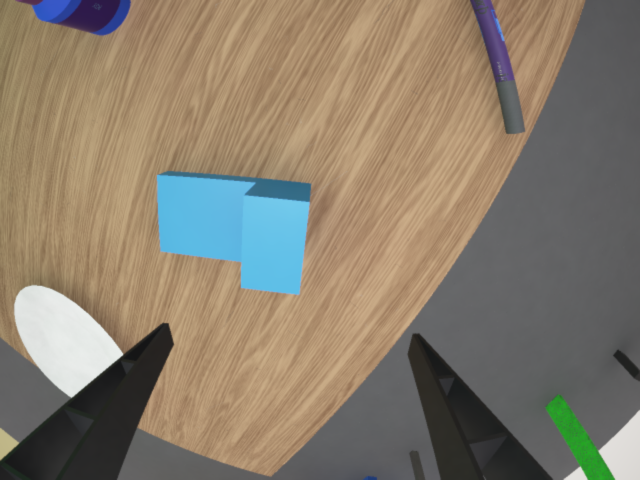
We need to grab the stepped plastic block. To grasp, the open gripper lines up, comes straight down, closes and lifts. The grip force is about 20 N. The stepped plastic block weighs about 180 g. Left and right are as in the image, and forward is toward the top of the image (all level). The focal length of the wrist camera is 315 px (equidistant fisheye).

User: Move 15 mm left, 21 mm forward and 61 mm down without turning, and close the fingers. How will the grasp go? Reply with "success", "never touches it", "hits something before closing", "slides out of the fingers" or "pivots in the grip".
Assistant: never touches it

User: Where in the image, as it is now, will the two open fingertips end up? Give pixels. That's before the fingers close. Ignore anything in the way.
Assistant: [182, 241] and [363, 247]

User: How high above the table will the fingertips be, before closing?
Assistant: 57 mm
